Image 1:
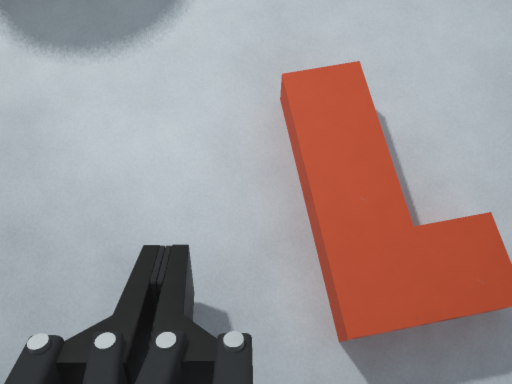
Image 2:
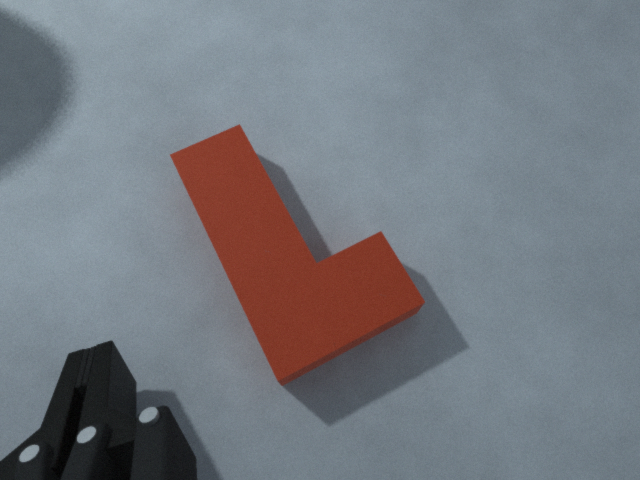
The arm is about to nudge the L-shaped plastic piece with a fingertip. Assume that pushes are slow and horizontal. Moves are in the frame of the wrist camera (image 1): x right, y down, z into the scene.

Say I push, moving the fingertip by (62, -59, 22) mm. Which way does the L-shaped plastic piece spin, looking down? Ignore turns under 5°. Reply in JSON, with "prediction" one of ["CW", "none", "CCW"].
{"prediction": "CW"}
